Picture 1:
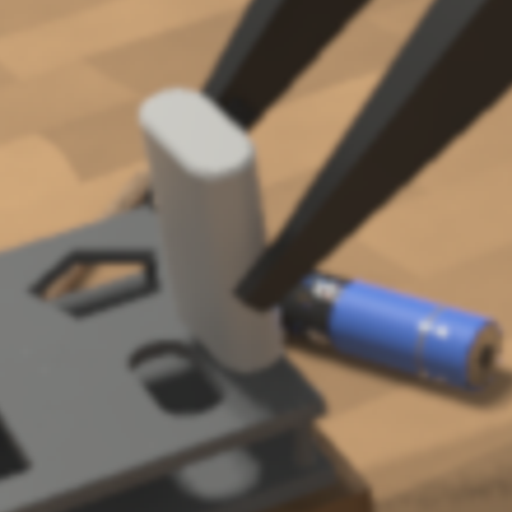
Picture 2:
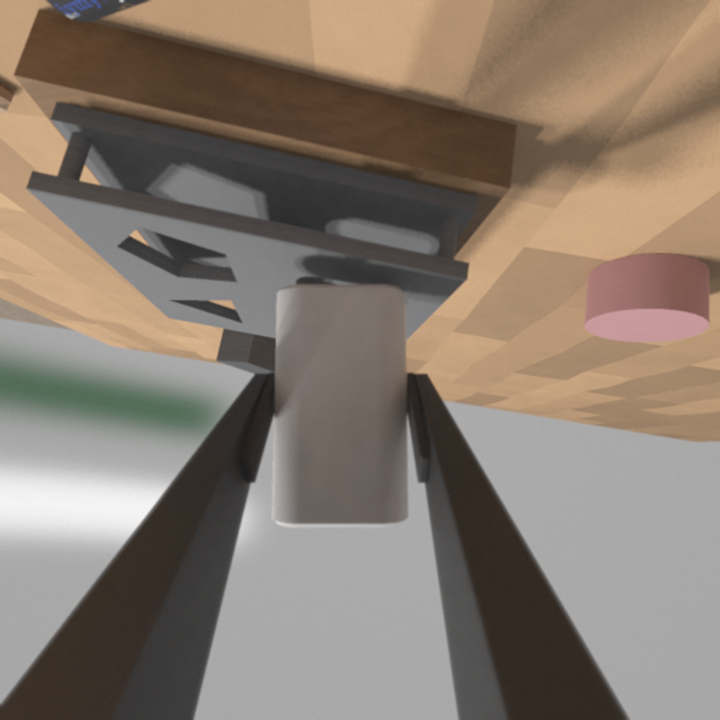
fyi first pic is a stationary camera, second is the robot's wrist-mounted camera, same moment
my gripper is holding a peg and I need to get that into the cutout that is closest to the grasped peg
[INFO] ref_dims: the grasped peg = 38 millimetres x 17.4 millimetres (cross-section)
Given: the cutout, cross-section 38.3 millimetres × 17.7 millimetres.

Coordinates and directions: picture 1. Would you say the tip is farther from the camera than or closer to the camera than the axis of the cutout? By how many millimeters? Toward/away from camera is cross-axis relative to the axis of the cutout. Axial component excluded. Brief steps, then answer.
Picture 1: tip at (228,328), cutout at (175,377)
Picture 2: tip at (341,291), cutout at (351,293)
Let g be the gap along the axis, d the offset away from picture 1's camera, and s the offset to the right in picture 1
s ≈ 15.2 mm
In picture 1 it looks 10.0 mm out along the axis: 0.83 g + 0.55 d - 0.01 s = 10.0
In picture 2 it looks -3.1 mm across the axis (right is positive): -0.94 d + 0.35 s = -3.1
Solving: g = 6.3 mm, d = 9.0 mm
So: Farther, 9.0 mm
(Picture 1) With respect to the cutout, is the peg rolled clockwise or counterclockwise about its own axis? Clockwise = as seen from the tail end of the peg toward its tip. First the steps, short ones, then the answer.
Across its tip, its midline runs from (203,341) to (253,316)
Matched to the cutout, that would run from (202,339) to (254,318)
So it's rolled about 7° counterclockwise
So: Counterclockwise
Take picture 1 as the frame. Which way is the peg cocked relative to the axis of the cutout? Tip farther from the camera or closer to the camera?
Farther
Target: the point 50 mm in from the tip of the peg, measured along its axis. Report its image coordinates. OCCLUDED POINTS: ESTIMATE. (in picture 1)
(204,179)
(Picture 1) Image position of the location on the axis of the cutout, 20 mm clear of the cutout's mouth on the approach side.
(164,311)
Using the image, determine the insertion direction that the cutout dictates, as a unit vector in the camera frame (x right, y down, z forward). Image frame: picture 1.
[0.09, 0.84, 0.54]
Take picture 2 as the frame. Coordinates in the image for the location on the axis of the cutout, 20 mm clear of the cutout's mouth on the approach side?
(341,350)
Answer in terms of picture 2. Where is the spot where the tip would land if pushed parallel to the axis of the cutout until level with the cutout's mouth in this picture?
(345,271)
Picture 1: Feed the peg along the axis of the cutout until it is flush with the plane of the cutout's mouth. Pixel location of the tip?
(231,349)
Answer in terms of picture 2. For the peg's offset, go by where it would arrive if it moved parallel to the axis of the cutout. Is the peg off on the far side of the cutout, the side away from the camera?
No
